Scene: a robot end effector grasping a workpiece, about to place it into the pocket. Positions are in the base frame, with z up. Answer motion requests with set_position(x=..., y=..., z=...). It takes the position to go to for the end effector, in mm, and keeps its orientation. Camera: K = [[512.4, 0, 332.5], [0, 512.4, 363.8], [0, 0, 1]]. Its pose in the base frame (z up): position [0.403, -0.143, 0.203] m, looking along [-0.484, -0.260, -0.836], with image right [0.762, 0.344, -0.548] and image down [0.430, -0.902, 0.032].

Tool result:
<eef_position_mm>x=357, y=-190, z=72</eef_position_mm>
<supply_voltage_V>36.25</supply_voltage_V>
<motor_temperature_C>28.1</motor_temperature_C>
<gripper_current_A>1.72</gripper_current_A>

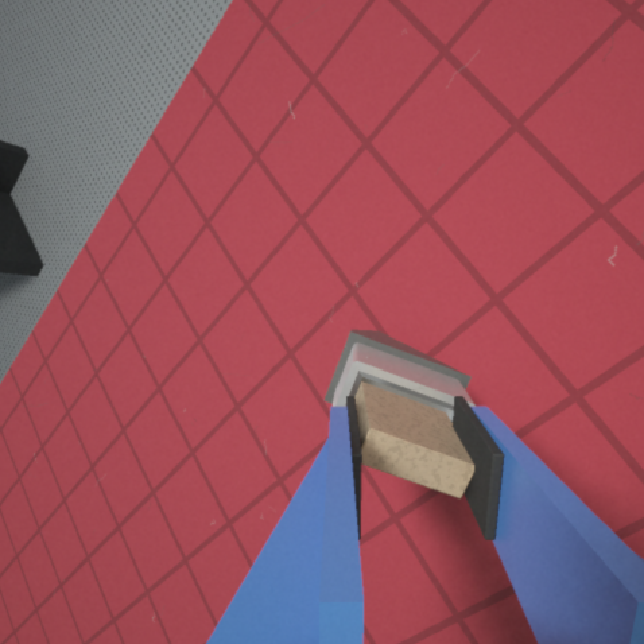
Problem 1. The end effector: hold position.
set_position(x=357, y=-190, z=72)
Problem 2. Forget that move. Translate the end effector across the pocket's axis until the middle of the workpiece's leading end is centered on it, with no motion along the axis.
set_position(x=359, y=-191, z=71)
